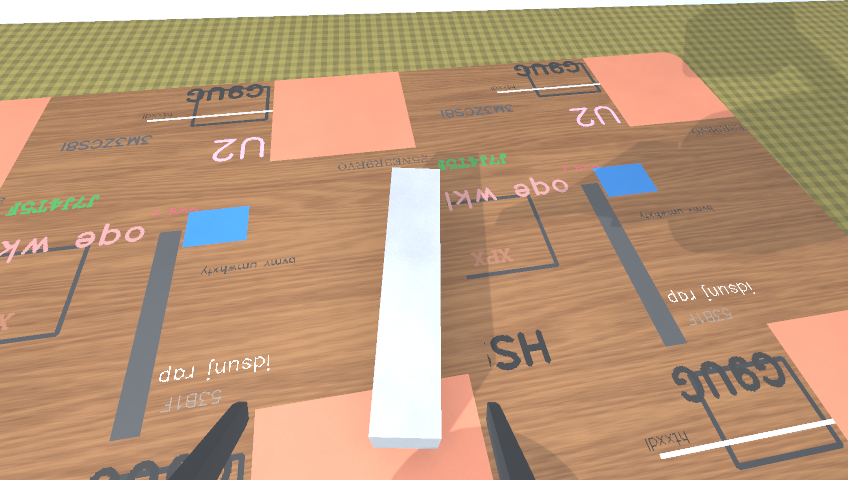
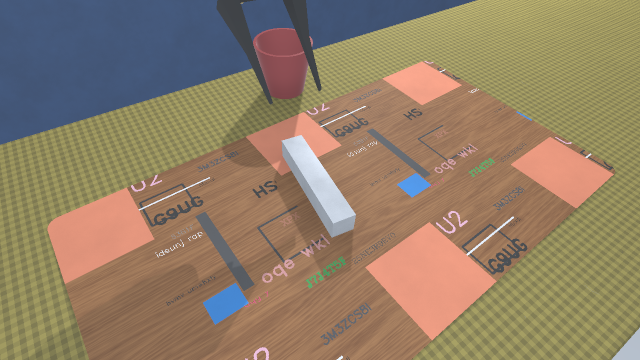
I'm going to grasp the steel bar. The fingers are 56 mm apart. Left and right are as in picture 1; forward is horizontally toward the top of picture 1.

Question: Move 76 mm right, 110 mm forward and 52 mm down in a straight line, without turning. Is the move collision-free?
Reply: Yes.
